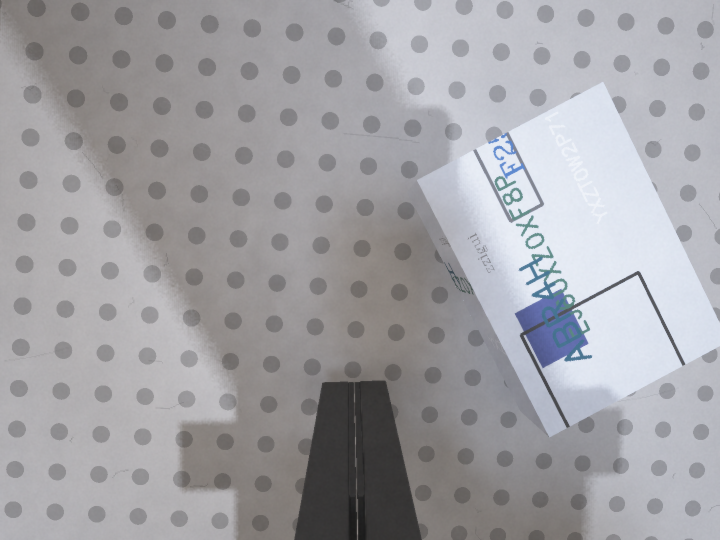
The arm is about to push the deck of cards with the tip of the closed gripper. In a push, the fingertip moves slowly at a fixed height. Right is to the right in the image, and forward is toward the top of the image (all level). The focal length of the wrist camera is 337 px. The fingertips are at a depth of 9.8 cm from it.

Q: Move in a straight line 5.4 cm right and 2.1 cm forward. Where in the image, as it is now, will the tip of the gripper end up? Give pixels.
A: [539, 341]

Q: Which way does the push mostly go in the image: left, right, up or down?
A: right

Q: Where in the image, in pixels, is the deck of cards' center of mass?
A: [557, 262]

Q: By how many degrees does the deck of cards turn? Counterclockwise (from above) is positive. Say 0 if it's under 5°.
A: 18

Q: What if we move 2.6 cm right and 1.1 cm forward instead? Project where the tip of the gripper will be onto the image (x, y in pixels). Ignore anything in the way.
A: [443, 375]
